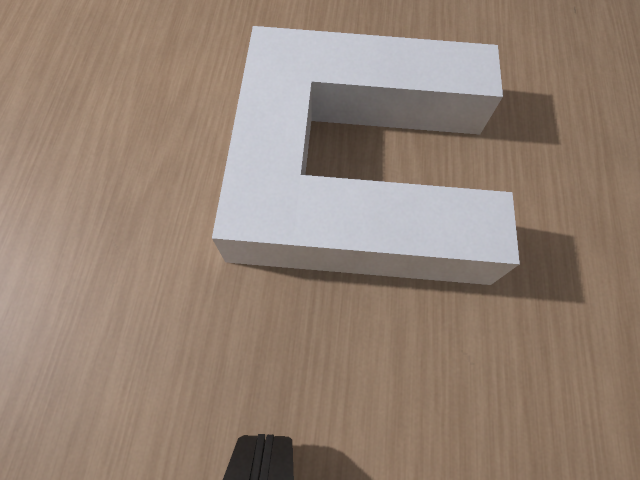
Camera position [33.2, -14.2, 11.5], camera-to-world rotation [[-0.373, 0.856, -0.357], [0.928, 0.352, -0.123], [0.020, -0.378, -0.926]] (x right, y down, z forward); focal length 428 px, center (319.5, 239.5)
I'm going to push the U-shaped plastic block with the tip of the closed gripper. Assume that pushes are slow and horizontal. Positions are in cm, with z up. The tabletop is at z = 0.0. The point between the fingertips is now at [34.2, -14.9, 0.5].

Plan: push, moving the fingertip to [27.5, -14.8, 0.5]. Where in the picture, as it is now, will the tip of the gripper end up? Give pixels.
[366, 208]

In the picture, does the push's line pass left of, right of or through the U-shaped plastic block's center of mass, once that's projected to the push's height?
Right of it

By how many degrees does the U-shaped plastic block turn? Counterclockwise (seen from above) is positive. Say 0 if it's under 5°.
8
